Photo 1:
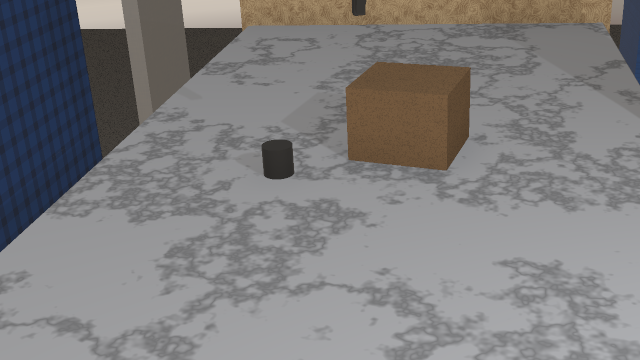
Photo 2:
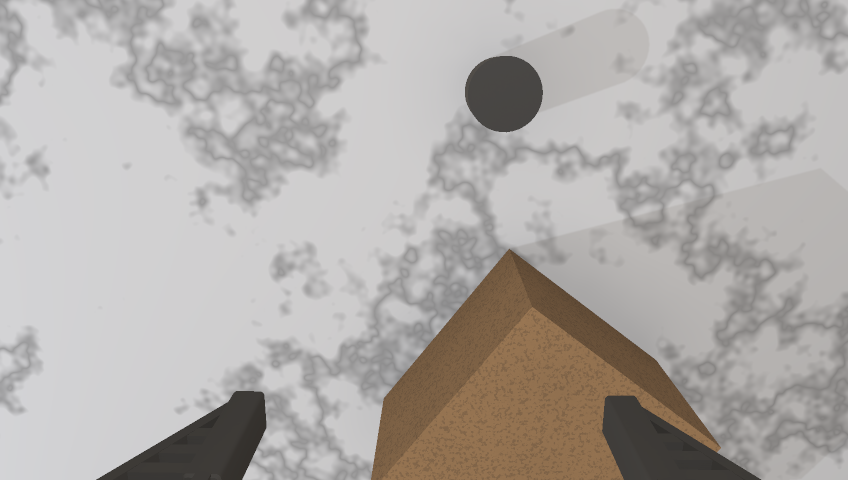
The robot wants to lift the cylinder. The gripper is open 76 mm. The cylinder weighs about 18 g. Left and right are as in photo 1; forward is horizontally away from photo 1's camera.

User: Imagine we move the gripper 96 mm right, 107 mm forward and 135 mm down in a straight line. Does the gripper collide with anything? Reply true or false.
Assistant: true
